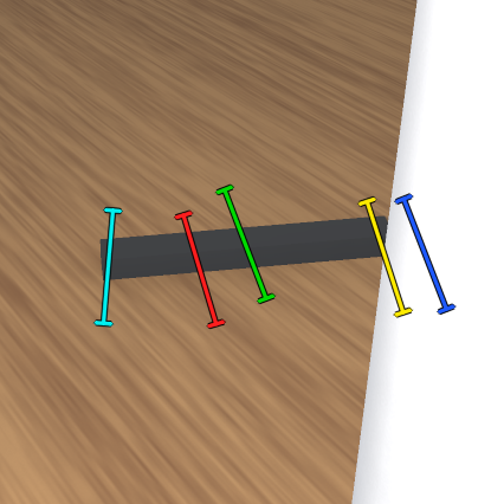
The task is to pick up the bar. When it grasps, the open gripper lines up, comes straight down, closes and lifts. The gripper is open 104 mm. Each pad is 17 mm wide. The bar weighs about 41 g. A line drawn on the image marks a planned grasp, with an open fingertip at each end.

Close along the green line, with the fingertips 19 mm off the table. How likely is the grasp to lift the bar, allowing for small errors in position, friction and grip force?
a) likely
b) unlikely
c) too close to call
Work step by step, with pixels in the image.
Open fingertips: (224, 189) and (266, 298)
Way in: clear.
Between the pads: nothing. They close 5 mm short of it.
Answer: b
